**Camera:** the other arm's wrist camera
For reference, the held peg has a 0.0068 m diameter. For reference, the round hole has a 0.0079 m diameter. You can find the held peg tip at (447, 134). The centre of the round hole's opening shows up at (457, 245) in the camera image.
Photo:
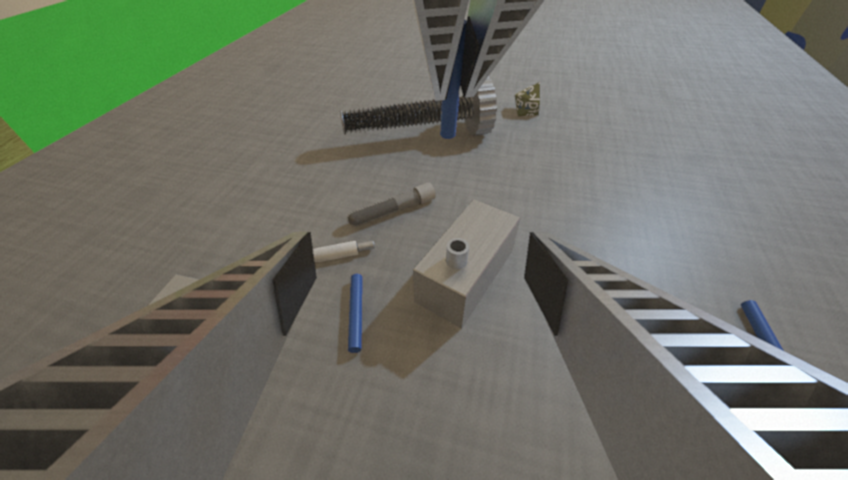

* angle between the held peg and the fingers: 19.6°
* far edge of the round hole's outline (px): (458, 240)
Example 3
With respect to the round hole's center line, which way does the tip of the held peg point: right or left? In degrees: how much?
left, 1.7°
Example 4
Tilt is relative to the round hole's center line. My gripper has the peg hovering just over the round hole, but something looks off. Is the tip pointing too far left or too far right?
Too far left.
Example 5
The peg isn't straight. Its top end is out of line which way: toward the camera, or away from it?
toward
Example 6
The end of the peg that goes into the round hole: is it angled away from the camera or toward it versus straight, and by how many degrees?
Away from the camera, 4.7°
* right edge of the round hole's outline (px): (466, 246)
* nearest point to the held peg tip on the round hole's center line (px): (465, 167)
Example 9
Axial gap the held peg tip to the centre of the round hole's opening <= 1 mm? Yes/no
no
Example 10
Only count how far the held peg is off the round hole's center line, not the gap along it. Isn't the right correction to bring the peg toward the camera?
Yes
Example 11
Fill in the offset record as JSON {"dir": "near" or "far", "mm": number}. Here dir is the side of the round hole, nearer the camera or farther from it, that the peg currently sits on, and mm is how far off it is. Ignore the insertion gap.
{"dir": "far", "mm": 24}
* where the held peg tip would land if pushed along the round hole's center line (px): (444, 211)
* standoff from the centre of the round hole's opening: 46 mm
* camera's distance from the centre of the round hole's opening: 17.6 cm
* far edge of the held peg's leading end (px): (448, 129)
